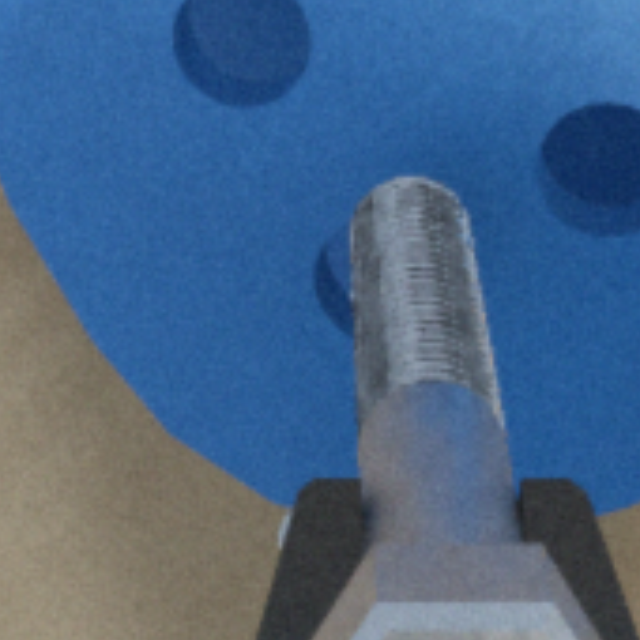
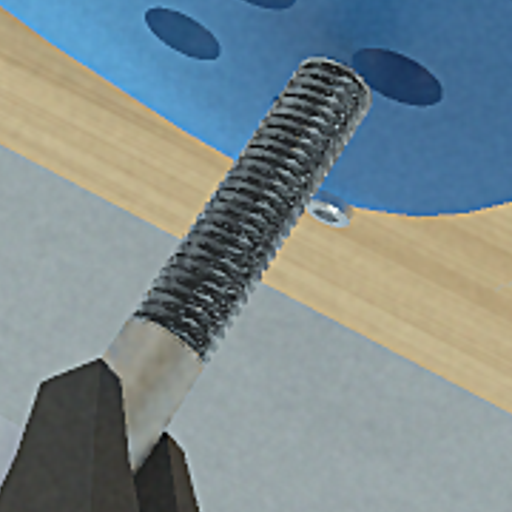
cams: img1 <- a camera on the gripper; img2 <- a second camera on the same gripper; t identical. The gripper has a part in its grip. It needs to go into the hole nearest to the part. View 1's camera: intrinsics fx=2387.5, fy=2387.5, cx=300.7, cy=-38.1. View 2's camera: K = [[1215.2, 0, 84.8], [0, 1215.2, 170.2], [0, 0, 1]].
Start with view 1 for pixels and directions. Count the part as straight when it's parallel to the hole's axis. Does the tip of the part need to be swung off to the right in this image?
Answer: Yes.
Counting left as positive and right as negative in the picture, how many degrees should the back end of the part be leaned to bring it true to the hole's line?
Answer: 8°
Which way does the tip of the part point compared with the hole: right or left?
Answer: Left
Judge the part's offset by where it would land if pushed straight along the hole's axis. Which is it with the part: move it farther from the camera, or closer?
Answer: Move it farther from the camera, 3.7 mm.
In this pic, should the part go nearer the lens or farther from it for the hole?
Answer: Farther
